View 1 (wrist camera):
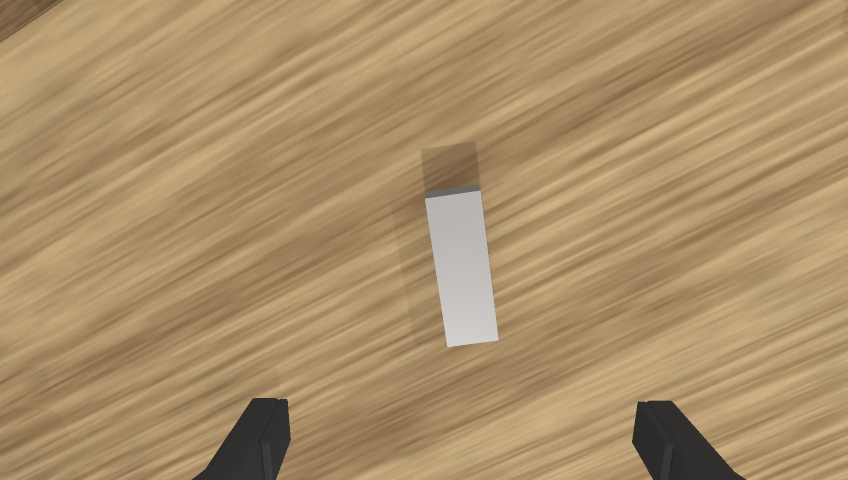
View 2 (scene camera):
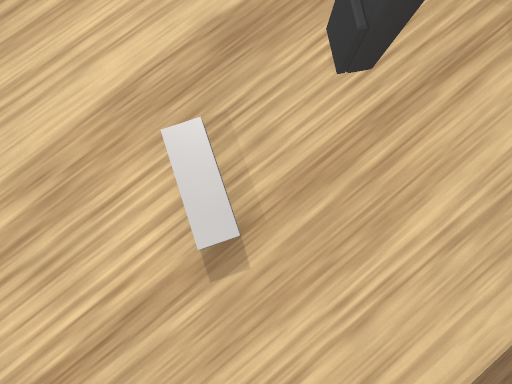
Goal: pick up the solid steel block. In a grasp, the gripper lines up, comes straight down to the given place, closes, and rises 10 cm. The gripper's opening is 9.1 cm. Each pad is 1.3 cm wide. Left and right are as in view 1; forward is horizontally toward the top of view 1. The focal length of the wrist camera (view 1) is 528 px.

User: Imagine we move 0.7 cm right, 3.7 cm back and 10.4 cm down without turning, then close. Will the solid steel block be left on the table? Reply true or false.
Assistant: true

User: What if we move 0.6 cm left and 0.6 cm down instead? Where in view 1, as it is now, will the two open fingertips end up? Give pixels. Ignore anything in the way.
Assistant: [272, 405] and [602, 407]

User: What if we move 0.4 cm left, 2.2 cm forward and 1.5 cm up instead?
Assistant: [248, 377] and [654, 380]

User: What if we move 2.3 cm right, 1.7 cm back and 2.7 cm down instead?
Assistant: [385, 411] and [667, 413]

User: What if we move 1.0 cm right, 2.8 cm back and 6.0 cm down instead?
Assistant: [358, 385] and [592, 386]

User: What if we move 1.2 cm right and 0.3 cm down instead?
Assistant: [338, 412] and [675, 414]

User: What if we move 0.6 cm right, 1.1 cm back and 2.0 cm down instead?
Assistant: [327, 409] and [625, 411]
